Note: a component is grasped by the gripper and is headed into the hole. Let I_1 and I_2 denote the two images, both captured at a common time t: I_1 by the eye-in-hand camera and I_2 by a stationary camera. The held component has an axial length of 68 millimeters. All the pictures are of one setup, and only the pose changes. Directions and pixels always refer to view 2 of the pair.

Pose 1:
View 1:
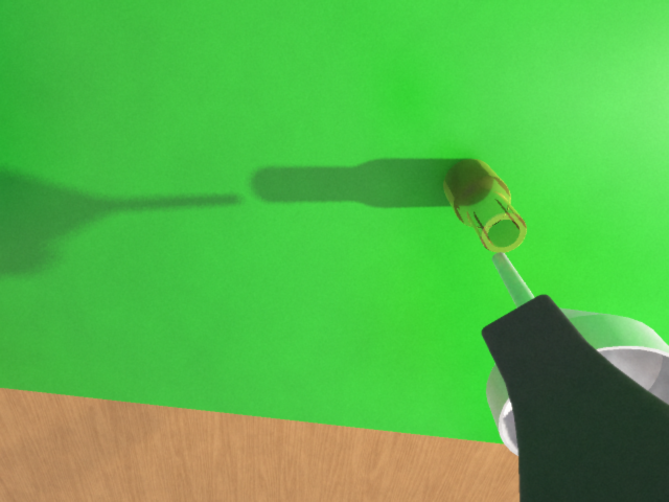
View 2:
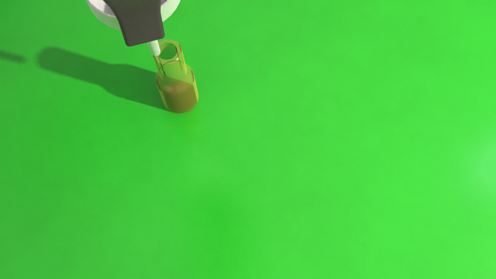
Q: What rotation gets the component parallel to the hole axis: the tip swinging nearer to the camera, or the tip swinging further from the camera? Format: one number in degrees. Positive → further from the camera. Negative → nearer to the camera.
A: -4

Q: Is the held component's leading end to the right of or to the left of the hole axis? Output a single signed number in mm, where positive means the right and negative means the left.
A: -6.3
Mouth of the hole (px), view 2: (167, 51)
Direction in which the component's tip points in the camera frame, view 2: [-0.01, 0.33, 0.95]

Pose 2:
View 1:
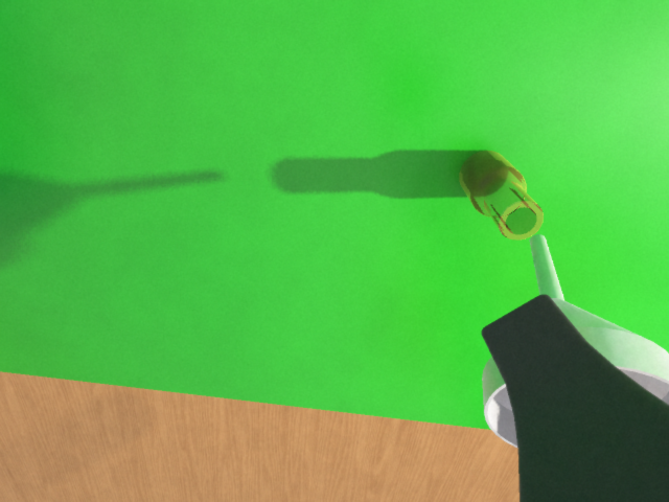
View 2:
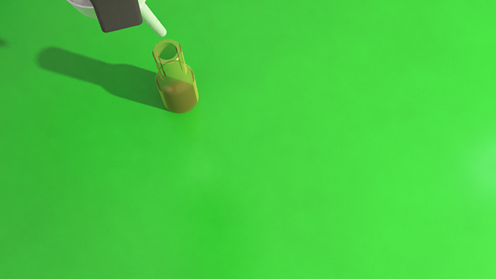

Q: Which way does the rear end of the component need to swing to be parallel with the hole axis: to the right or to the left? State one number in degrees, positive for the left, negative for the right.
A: -14

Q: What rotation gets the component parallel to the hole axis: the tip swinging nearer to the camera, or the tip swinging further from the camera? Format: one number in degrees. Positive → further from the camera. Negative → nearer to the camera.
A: -4

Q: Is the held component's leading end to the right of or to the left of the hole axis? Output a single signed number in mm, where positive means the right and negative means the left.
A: 0.3
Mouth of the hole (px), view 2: (167, 51)
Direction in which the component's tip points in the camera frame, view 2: [0.22, 0.24, 0.95]

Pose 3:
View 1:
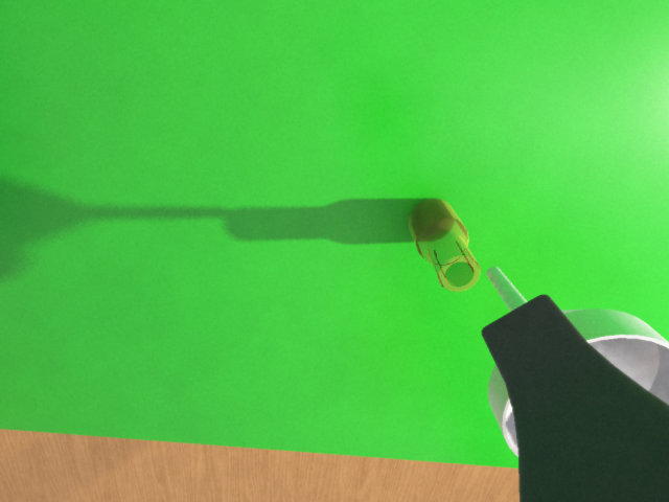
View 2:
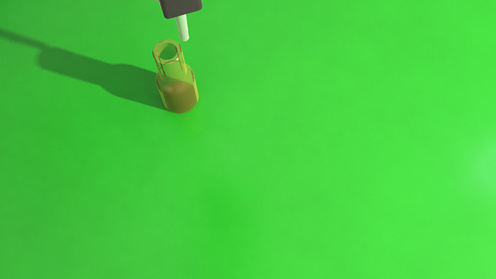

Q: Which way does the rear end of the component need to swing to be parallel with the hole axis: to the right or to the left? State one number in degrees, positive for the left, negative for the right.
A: 2

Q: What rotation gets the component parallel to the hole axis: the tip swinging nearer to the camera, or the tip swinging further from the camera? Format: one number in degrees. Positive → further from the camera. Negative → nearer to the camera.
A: 0

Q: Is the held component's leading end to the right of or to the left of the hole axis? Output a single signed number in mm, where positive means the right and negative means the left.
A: 11.7
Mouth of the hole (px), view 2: (167, 51)
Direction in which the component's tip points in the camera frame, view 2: [-0.02, 0.40, 0.92]

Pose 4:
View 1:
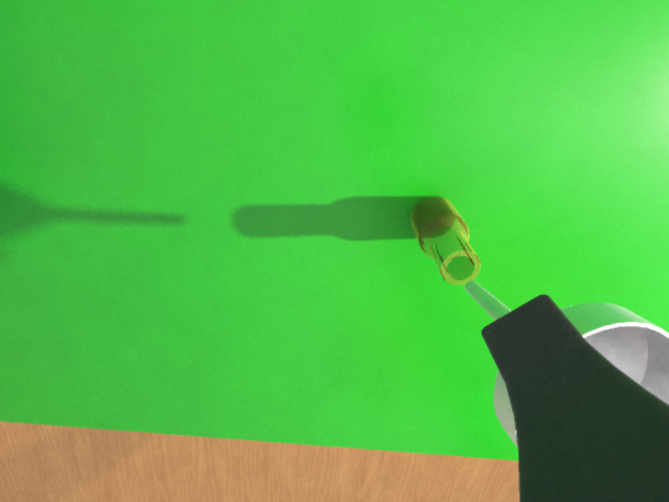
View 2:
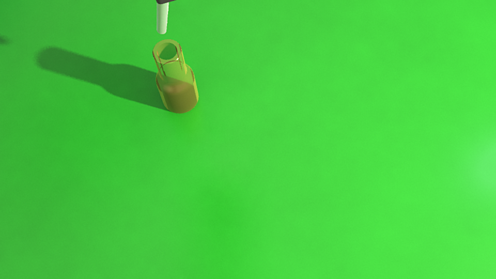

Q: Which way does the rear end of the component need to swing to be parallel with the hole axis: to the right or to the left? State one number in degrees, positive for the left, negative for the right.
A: 11

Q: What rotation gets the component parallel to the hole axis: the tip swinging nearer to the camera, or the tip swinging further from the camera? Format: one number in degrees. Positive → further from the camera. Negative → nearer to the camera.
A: 0
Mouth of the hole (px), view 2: (167, 51)
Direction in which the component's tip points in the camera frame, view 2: [-0.18, 0.44, 0.88]
